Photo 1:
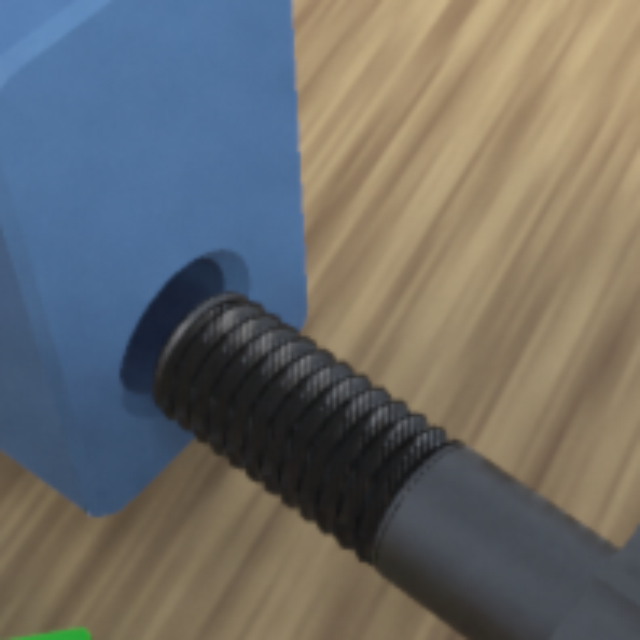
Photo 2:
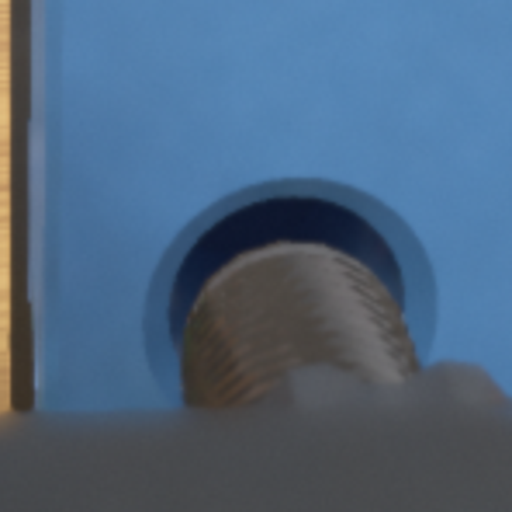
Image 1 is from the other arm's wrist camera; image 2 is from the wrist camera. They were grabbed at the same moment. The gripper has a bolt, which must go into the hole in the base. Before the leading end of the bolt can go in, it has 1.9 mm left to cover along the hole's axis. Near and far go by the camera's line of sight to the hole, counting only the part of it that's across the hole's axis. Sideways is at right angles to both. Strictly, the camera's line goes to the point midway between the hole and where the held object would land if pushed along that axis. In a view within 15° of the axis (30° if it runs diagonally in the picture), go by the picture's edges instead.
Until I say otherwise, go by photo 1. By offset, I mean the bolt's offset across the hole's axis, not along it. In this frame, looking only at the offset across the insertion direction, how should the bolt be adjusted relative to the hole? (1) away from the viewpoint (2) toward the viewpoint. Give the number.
2

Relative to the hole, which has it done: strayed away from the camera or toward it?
away

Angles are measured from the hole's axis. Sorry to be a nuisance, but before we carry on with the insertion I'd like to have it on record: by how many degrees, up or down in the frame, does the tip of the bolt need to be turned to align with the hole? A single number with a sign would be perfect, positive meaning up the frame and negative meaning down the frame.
-2°

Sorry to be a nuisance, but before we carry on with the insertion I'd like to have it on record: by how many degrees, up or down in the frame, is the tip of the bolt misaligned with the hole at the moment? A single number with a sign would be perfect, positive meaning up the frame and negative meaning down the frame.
+2°

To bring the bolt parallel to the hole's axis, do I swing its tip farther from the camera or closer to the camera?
closer
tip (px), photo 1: (200, 351)
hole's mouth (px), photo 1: (186, 335)
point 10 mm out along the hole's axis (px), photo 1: (257, 381)
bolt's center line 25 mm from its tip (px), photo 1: (374, 474)
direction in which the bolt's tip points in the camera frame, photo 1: [-0.75, -0.51, 0.42]
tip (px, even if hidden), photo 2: (291, 346)
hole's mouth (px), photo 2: (289, 320)
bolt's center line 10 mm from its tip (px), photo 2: (302, 398)
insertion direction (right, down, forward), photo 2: [0.02, -0.46, 0.89]
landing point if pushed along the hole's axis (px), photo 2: (287, 336)
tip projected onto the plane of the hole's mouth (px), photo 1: (187, 343)
